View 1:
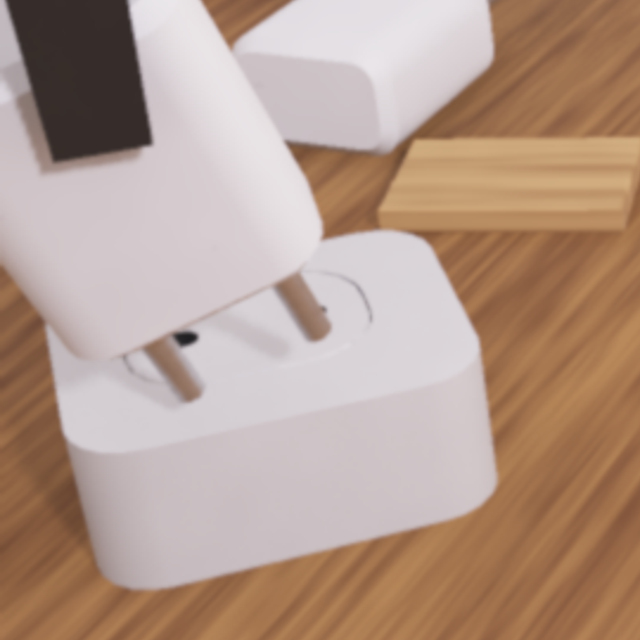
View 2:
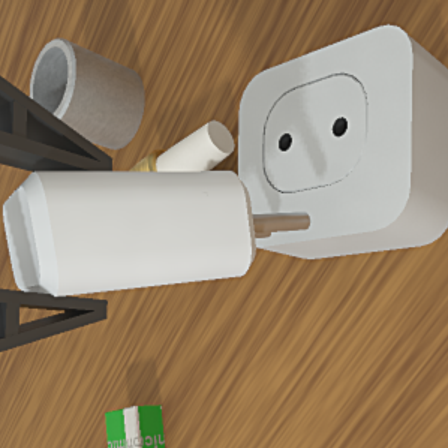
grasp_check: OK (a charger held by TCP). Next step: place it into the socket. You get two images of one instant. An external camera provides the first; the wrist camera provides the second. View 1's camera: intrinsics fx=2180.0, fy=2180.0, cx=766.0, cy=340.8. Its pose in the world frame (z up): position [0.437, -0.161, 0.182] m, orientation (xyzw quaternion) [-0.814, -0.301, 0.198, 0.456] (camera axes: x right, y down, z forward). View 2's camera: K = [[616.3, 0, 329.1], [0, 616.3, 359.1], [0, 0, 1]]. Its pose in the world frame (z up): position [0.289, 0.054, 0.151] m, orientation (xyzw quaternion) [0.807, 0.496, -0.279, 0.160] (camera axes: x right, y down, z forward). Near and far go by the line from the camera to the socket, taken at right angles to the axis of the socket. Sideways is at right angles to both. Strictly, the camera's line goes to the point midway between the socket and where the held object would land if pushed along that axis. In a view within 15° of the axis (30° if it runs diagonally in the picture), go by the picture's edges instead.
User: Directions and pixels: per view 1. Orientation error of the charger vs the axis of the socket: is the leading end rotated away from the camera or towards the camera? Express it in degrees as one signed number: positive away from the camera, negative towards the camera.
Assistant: +13
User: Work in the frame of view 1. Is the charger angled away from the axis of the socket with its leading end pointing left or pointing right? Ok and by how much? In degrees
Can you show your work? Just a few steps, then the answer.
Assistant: Leading end at (256, 363)
30 mm back along its center line: (154, 212)
If it were straight, that would be at (217, 166)
The difference has a component of 70.1 px left
At about 7.99 px/mm, that's 70.1 / 7.99 = 8.8 mm
Its tail end leans asin(8.8 / 30) = 17° that way, so its leading end points right
Final answer: Right, 17 deg
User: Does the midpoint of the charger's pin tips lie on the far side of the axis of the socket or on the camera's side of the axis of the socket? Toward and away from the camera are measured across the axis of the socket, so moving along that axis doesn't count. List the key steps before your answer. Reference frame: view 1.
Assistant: View 1: leading end at (256, 363), socket at (246, 325)
View 2: leading end at (287, 225), socket at (311, 135)
Let g be the gap along the axis, d the offset away from view 1's camera, and s the offset to the right in view 1
s ≈ 0.3 mm
In view 1 it looks -5.3 mm out along the axis: 0.88 g + 0.48 d = -5.3
In view 2 it looks 22.8 mm across the axis (down is positive): -0.89 d - 0.46 s = 22.8
Solving: g = 8.0 mm, d = -25.8 mm
Final answer: Camera's side
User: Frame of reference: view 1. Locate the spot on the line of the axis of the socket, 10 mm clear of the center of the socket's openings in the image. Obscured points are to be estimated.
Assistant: (234, 266)
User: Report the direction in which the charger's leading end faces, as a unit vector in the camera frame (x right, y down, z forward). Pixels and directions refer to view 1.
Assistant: [0.26, 0.65, 0.71]
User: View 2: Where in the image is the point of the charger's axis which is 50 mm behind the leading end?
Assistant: (89, 237)
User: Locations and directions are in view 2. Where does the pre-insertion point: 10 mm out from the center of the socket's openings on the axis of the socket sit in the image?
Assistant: (286, 123)
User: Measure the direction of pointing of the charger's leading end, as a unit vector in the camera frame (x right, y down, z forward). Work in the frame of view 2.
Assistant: [0.81, -0.17, 0.56]
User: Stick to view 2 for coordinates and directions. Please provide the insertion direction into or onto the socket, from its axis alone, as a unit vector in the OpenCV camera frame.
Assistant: [0.61, 0.02, 0.79]
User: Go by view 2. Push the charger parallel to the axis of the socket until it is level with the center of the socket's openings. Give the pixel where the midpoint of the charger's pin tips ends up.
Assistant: (306, 230)
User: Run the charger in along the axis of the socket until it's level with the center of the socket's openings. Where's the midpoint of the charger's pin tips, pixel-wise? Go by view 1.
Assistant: (265, 411)
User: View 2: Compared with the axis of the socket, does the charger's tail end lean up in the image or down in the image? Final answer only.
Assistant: Down
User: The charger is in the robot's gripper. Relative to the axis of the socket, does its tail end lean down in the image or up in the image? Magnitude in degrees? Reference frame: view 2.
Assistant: Down, 18 deg
